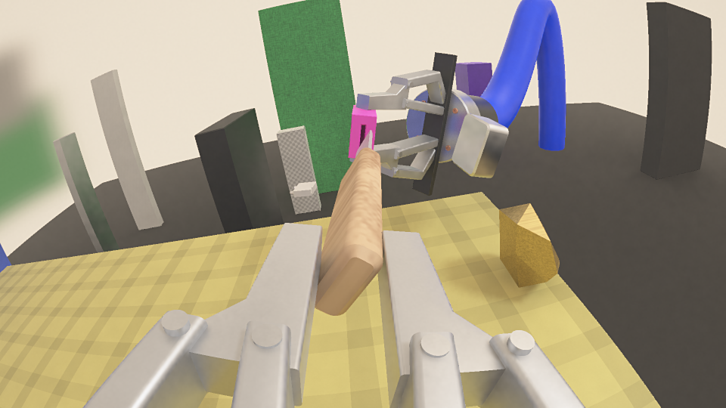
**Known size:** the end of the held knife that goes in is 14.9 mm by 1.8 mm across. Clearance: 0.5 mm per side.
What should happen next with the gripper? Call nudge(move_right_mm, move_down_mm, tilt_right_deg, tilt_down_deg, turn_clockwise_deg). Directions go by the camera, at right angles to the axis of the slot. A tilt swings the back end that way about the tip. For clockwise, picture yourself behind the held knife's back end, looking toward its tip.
nudge(-1.5, 1.0, 2, 0, -26)
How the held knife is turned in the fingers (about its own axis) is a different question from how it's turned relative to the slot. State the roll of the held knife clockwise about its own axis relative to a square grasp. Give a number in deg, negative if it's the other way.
26
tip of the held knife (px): (364, 139)
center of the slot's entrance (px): (362, 137)
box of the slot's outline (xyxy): [359, 125, 365, 149]
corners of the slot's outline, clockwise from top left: (361, 125), (365, 125), (363, 149), (359, 149)
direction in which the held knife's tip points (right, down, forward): [0.04, -0.42, 0.90]
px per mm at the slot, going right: 1.6
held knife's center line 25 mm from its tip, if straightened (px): (365, 151)
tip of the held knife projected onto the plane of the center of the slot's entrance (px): (364, 135)
